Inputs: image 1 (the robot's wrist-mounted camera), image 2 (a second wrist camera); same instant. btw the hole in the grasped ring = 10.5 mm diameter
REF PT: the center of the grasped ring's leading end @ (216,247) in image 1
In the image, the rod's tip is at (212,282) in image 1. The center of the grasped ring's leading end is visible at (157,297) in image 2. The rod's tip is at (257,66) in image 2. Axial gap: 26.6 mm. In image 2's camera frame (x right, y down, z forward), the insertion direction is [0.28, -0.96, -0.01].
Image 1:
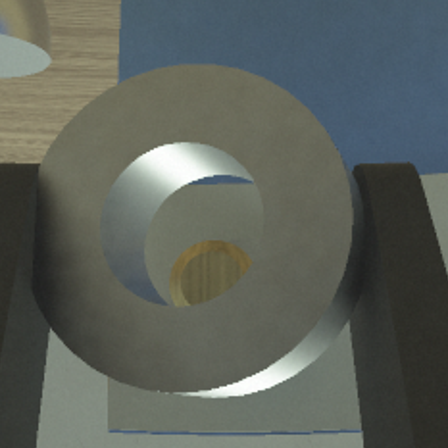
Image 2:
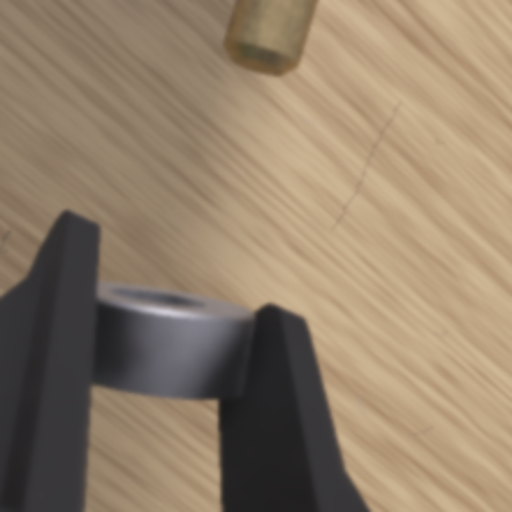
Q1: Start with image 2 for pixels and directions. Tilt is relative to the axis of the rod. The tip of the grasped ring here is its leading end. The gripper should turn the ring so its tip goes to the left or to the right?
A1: So the tip goes to the right.
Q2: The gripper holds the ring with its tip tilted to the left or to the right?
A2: The tip is tilted to the left.
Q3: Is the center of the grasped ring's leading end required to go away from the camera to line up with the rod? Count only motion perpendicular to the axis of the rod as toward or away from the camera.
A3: Yes
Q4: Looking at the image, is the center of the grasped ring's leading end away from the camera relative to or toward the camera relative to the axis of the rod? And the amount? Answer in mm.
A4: 0.8 mm toward
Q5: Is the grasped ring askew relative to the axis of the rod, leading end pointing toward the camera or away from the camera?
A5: Toward
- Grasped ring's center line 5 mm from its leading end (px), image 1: (196,233)
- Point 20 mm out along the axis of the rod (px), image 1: (181,259)
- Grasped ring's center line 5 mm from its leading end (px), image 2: (150,343)
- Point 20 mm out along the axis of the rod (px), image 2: (204,247)
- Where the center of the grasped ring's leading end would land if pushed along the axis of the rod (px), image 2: (228,56)
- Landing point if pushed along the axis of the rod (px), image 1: (247,279)
